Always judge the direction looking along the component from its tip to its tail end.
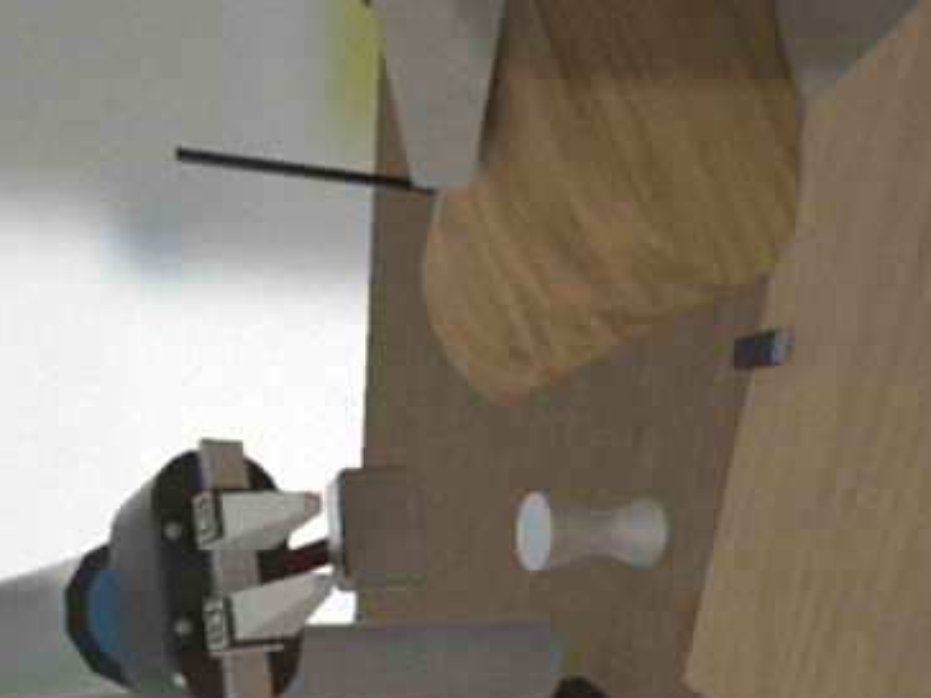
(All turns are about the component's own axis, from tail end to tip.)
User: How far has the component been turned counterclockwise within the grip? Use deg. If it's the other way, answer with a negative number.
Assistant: -31.4
